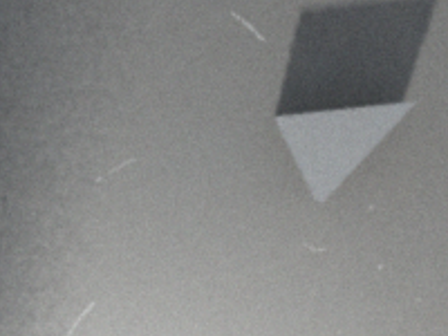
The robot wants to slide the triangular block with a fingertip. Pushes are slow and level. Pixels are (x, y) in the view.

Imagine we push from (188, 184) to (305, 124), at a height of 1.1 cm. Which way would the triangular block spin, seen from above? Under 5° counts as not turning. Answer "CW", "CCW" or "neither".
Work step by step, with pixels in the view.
In the view, it goes mostly right.
The center of mass is at (334, 140).
The push's line passes above the center of mass.
Pushing right, above the center of mass, turns it clockwise.
Answer: CW
